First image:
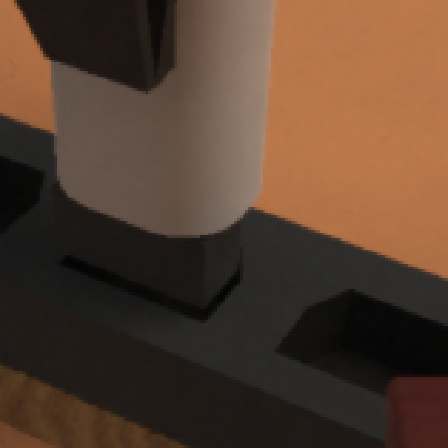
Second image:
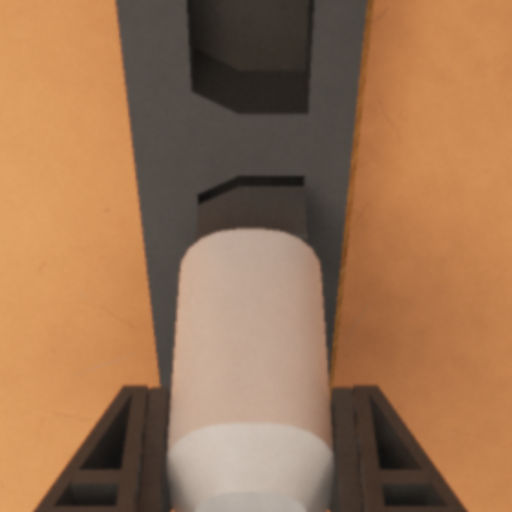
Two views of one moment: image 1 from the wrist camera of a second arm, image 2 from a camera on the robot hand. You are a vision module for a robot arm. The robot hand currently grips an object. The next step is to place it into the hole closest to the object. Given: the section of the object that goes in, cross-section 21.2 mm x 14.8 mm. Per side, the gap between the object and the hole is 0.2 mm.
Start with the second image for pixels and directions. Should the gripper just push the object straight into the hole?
Yes. It's lined up and straight, so guide it straight in.
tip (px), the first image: (160, 248)
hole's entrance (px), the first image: (161, 259)
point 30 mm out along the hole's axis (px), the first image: (162, 58)
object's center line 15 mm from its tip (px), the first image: (160, 153)
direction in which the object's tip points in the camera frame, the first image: [-0.09, 0.77, 0.63]
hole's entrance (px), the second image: (250, 236)
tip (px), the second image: (250, 245)
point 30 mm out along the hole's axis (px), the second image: (250, 389)
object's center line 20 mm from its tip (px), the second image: (250, 343)
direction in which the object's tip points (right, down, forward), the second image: [0.00, -0.78, 0.62]
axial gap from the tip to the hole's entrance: 2 mm
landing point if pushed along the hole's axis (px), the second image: (250, 237)
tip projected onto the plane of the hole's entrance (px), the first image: (160, 258)
